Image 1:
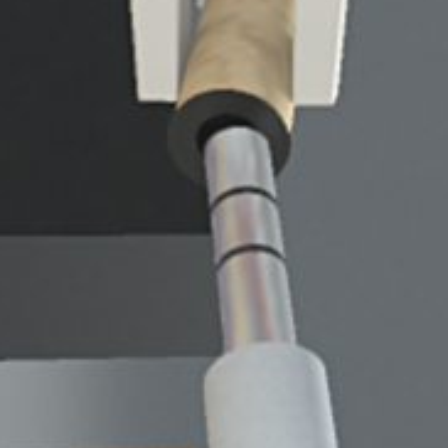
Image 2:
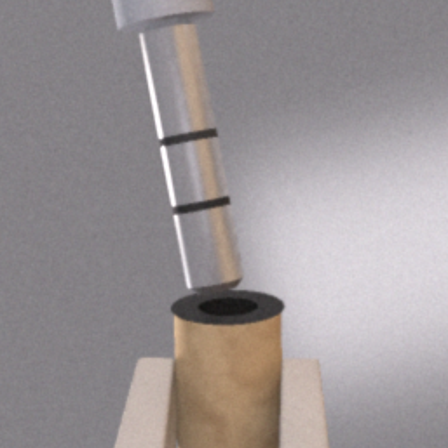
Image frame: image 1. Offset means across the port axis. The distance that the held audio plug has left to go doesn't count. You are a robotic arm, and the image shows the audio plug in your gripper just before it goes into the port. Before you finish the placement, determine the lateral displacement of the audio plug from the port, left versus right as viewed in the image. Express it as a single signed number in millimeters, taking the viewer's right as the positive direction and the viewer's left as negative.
+0.8 mm

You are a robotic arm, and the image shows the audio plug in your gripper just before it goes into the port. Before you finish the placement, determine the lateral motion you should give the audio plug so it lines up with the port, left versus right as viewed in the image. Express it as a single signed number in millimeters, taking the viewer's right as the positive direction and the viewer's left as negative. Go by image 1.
-0.8 mm

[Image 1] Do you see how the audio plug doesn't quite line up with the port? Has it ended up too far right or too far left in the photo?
It's ended up too far right.

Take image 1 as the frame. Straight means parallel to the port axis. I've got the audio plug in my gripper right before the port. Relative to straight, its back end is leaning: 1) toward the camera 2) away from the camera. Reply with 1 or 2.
2

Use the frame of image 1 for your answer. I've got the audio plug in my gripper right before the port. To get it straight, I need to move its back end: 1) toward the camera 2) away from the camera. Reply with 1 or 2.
1

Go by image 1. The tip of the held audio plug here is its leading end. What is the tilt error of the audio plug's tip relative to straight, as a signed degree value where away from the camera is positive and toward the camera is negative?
-8°

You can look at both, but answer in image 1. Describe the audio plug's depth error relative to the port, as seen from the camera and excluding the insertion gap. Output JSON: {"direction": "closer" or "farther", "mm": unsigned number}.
{"direction": "closer", "mm": 1.3}

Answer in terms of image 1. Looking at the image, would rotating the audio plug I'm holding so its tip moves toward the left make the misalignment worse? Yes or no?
Yes
